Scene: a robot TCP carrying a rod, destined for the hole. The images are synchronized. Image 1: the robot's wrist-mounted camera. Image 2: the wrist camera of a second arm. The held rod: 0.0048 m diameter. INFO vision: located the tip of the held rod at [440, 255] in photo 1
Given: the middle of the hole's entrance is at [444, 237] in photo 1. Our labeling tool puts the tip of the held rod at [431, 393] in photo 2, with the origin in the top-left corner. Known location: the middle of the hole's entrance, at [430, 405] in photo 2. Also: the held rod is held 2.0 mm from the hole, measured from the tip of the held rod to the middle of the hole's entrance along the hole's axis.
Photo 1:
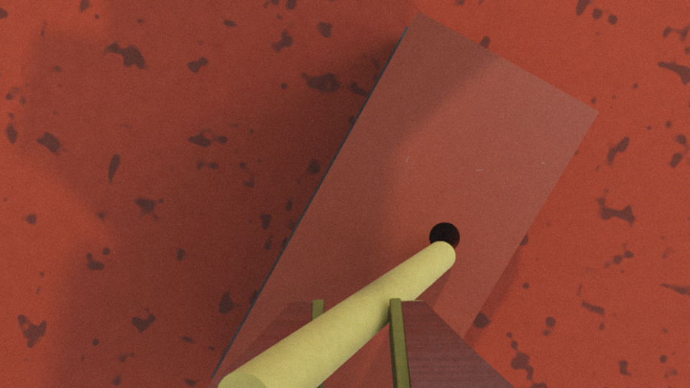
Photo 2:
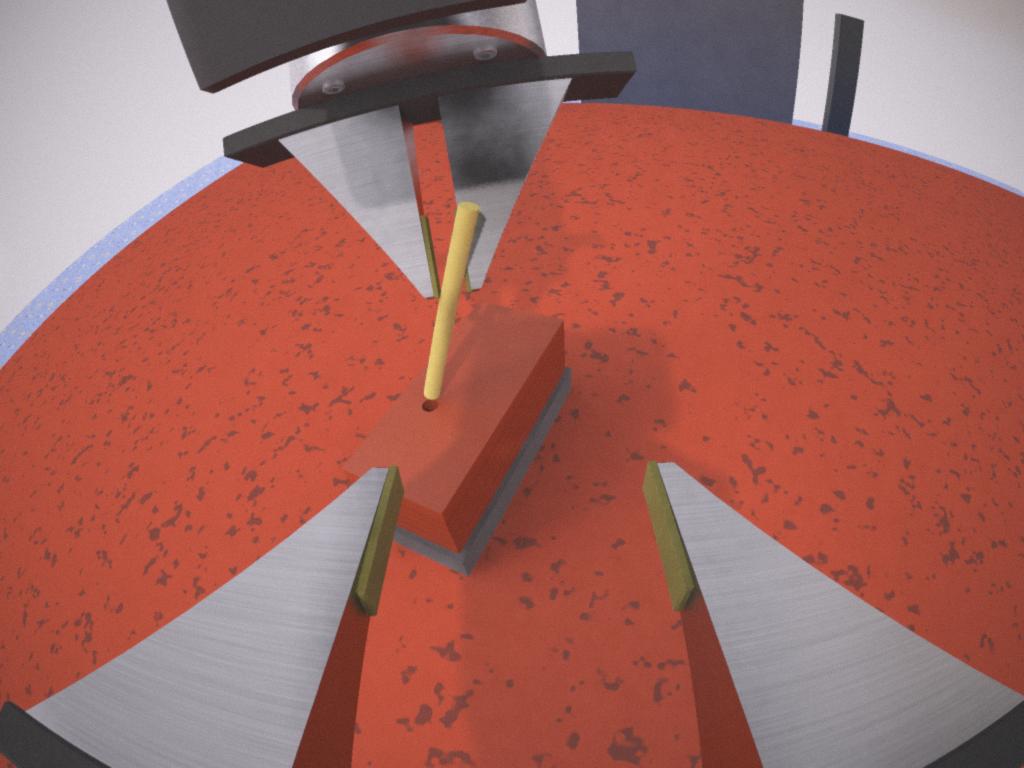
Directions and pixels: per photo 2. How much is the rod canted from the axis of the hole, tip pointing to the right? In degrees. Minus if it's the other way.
-19

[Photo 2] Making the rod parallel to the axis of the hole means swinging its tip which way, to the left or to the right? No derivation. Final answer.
right

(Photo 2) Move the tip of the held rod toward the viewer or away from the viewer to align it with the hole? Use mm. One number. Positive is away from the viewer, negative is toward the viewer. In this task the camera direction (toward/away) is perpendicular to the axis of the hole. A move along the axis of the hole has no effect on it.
-2

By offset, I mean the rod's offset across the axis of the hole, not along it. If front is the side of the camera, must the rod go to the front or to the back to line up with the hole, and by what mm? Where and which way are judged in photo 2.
To the front, 2 mm.

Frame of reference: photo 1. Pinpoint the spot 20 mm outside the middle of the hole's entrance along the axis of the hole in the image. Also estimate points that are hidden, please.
[461, 259]

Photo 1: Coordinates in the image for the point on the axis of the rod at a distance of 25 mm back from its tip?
[394, 291]

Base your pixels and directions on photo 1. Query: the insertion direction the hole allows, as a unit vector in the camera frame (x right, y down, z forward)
[0.06, -0.08, 1.00]

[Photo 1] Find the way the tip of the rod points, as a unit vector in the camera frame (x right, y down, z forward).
[0.38, -0.08, 0.92]

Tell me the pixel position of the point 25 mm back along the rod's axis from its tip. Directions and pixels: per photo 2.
[443, 327]

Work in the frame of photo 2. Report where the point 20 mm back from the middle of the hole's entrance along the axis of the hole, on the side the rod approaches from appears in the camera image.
[414, 354]

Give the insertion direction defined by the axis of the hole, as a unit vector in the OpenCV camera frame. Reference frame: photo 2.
[0.09, 0.70, 0.71]

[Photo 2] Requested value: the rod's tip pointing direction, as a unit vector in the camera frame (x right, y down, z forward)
[-0.24, 0.71, 0.66]

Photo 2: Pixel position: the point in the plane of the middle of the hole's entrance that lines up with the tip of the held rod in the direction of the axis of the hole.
[433, 398]

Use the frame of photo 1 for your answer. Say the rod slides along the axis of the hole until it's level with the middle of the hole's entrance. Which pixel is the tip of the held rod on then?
[439, 253]
